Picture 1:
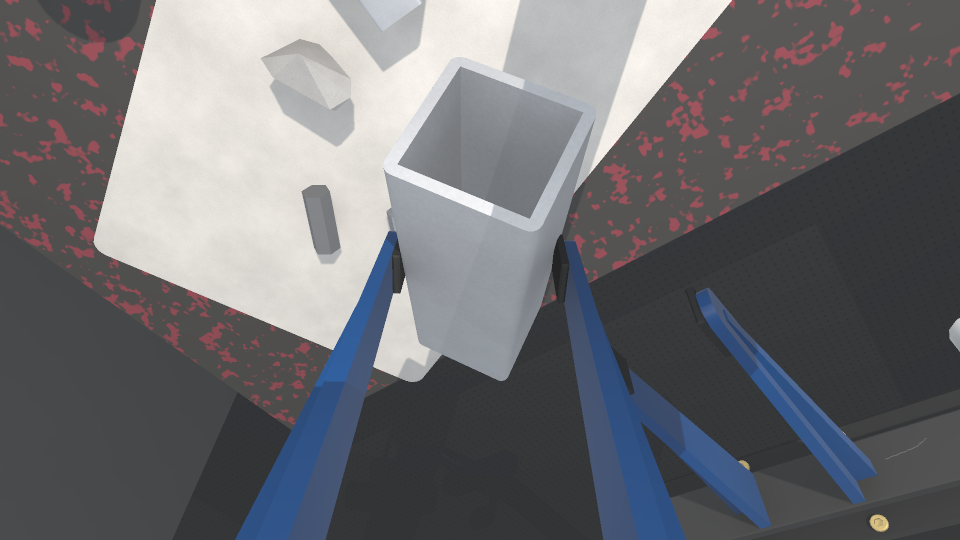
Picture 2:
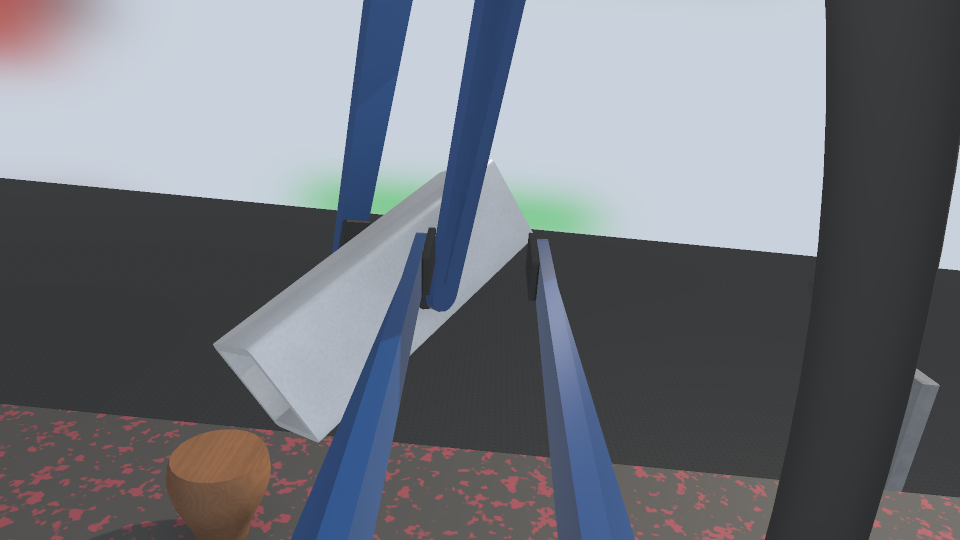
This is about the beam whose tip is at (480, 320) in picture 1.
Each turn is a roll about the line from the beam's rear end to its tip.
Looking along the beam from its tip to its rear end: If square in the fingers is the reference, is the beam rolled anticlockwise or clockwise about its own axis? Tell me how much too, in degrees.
Anticlockwise, 22°
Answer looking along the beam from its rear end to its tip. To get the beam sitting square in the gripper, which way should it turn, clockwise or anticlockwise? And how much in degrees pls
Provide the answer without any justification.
Anticlockwise, 22°
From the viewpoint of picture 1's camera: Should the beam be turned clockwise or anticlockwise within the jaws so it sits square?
Anticlockwise
